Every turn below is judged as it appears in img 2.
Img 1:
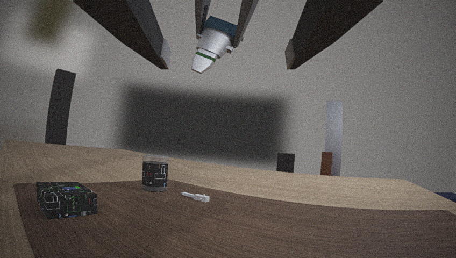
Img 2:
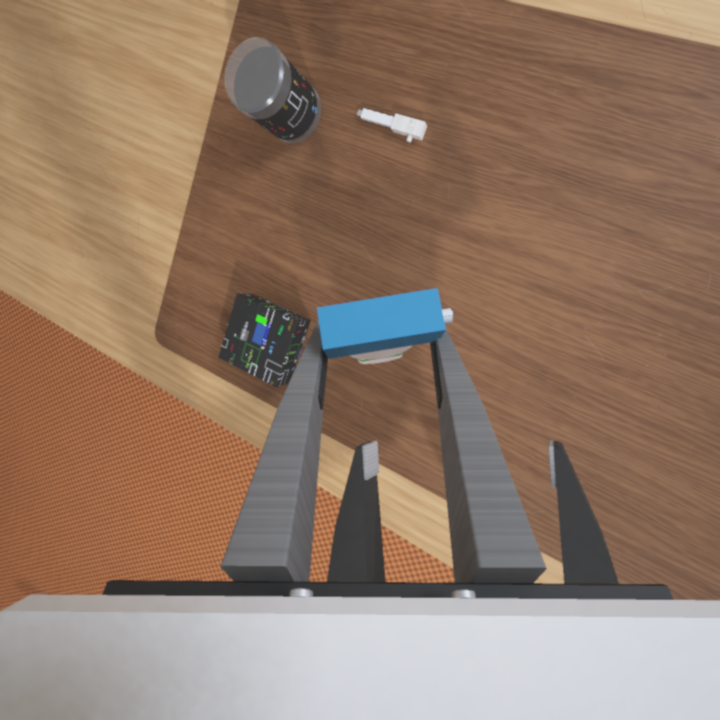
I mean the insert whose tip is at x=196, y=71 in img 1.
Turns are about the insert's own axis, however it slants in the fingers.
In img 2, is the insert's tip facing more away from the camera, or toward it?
Away
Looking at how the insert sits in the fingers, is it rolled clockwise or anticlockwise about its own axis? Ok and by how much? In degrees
Anticlockwise, 9°
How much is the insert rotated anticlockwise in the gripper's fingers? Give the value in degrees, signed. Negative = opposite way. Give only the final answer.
9
